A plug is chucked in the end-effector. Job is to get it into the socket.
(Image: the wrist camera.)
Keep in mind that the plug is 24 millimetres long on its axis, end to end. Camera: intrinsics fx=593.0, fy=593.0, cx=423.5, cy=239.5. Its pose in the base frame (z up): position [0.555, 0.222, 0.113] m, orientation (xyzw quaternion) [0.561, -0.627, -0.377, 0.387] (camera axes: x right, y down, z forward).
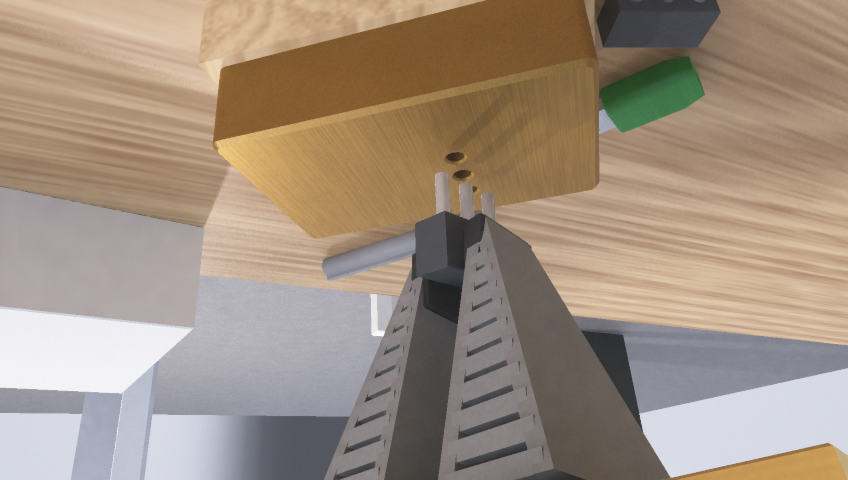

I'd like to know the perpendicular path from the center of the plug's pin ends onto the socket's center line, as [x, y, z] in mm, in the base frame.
[-0.8, 0.3, 0.0]
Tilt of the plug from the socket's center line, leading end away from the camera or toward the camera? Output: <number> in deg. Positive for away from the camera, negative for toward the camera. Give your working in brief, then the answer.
If it were straight, the plug would be seen about 61° from end-on
It's seen about 64° from end-on
Its back end leans 64 - 61 = 3° away from the camera, so its leading end points toward the camera
So: -3
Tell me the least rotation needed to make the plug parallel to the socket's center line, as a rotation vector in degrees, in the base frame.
[2, 3, 0]
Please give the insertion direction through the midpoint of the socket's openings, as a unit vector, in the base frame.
[0.00, 0.00, -1.00]
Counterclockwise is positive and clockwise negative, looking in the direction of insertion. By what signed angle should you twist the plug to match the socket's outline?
-30°
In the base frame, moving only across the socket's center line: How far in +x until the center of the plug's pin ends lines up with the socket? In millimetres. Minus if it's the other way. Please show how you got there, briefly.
Move right ≈ -0.4 mm, along [0.04, -1.00, 0.00]
Move away from the camera ≈ 0.7 mm, along [-1.00, -0.04, 0.00]
x: -0.4 × 0.04 + 0.7 × -1.0 = -0.7 mm
So: -0.7
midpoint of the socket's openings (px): [462, 175]
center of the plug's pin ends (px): [465, 185]
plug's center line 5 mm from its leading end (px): [466, 205]
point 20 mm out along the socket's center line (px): [470, 253]
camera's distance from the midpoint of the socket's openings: 14.1 cm
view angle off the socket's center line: 60°
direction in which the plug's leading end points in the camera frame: [-0.04, -0.93, 0.36]
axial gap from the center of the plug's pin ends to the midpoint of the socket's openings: 3.2 mm
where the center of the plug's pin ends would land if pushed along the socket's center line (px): [464, 173]
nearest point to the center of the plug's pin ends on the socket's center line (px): [464, 187]
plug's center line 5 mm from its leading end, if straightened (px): [467, 204]
